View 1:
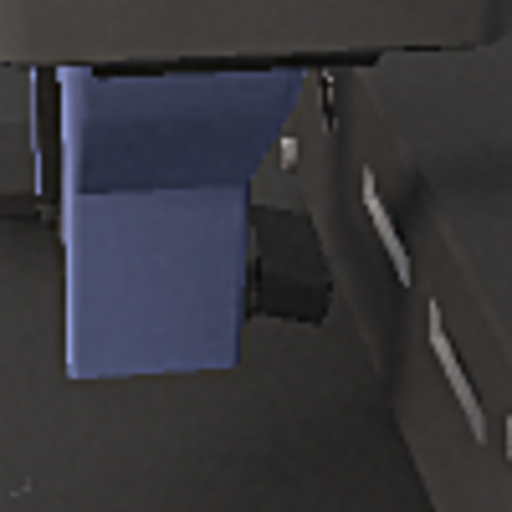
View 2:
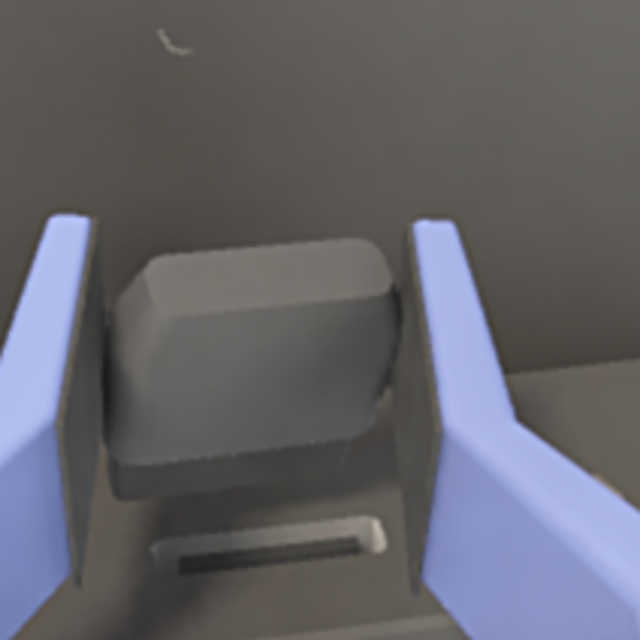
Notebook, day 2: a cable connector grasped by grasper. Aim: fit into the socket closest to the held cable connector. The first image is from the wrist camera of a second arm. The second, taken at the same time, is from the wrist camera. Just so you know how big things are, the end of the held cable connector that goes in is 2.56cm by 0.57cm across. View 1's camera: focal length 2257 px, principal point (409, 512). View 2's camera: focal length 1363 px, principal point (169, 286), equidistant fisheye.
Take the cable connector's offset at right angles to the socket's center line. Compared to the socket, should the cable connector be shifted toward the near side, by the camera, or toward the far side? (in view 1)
Toward the far side, 2.8 mm.

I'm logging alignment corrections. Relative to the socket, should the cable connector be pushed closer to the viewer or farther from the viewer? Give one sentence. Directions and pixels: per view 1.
It should be pushed farther from the viewer.

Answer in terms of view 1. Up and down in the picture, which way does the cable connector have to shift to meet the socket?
Up

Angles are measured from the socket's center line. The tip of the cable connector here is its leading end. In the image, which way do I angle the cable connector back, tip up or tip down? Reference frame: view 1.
Tip up

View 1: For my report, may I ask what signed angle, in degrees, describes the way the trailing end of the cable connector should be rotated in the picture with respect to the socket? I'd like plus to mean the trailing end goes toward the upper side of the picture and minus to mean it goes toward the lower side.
-17°

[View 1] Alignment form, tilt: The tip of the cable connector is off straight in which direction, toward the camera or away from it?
The tip is off straight by 3° away from the camera.

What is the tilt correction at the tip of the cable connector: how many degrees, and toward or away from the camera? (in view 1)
3° toward the camera

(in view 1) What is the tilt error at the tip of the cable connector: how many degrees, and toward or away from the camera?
3° away from the camera
